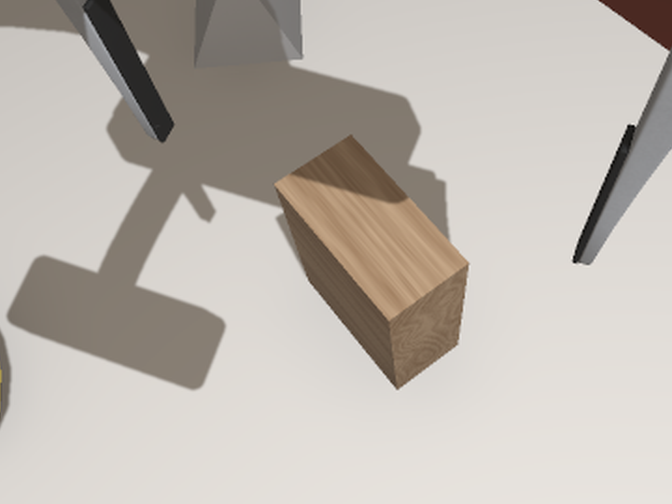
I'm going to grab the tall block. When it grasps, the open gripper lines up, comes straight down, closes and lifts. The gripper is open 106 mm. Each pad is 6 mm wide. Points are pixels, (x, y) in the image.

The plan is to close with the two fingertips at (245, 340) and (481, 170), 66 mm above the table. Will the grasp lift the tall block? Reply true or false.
true
